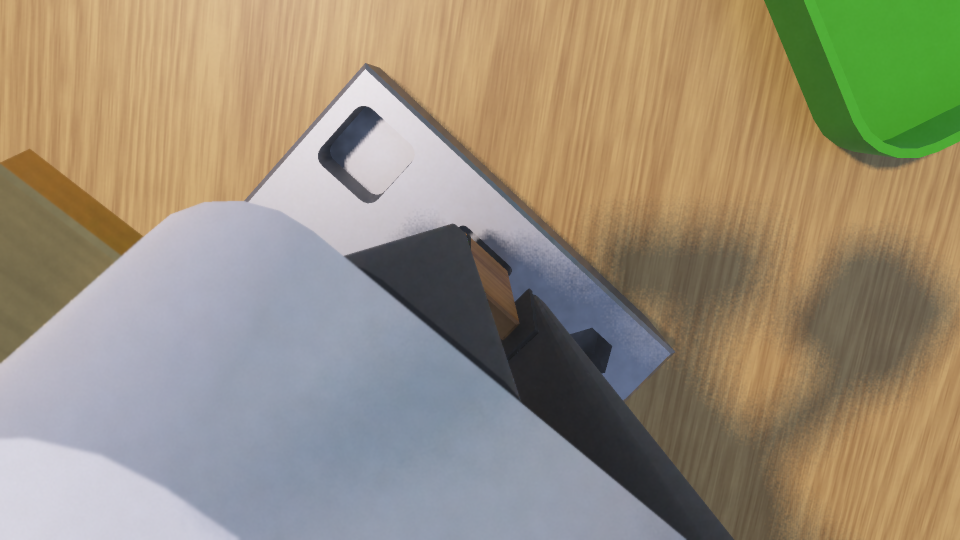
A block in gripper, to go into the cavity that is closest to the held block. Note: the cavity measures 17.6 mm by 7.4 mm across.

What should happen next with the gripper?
It's lined up and straight, so slide it straight in.
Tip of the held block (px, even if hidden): (479, 257)
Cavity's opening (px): (478, 257)
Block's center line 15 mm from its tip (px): (480, 270)
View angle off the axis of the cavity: 11°
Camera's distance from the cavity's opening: 20.7 cm
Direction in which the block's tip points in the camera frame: [-0.01, -0.20, 0.98]
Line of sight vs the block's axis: 11°
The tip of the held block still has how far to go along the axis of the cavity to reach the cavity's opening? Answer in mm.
Hard to tell from nearly end-on: roughly 0 to 11 mm. A look from the side would help.
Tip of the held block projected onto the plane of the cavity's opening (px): (479, 256)
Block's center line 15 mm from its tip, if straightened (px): (480, 270)
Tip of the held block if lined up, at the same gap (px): (478, 258)
